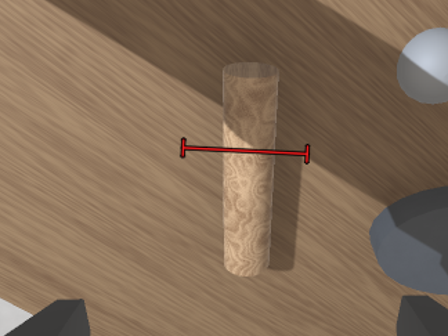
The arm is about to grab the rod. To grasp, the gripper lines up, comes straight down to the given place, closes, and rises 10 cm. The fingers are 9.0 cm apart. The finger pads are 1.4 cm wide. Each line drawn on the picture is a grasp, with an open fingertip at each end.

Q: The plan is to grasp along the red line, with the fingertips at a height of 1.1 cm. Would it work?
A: Yes
